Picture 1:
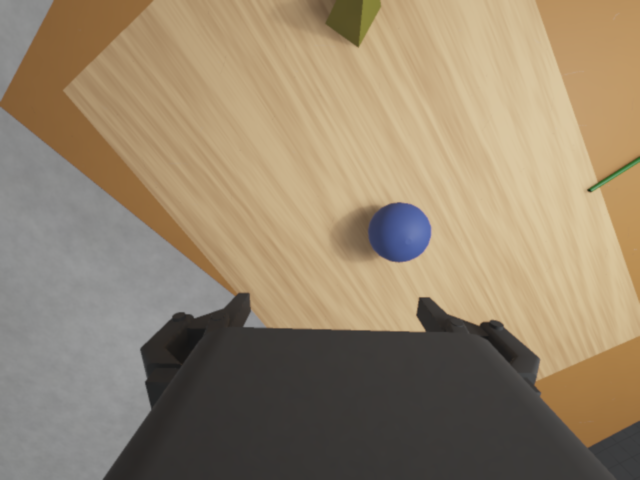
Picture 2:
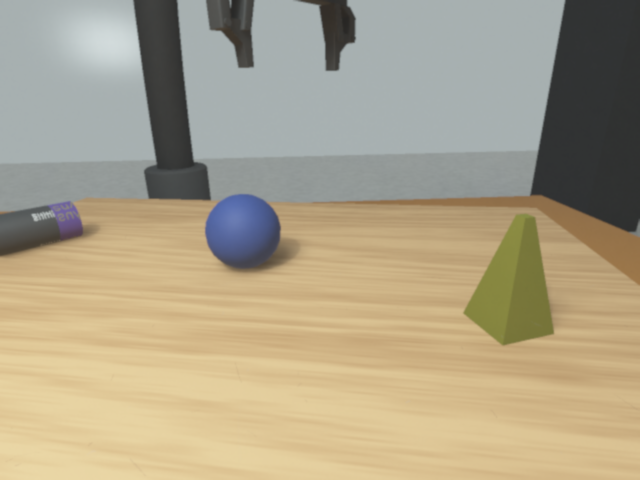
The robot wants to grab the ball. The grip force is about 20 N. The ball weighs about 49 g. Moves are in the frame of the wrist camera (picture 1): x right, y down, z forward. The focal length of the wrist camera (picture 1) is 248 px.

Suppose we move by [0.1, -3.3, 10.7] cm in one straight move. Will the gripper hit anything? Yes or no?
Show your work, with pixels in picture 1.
Path of the gripper's tip: [333, 304] to [328, 238]
Height above the table: 13.7 cm to 2.5 cm
After 8.9 cm, a finger hits the ball at [385, 241].
Answer: Yes

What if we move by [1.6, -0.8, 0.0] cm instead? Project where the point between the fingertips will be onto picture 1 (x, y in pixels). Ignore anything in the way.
[366, 288]

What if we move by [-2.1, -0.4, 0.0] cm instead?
[289, 296]

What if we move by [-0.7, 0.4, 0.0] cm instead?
[320, 312]

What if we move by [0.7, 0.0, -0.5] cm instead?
[350, 307]
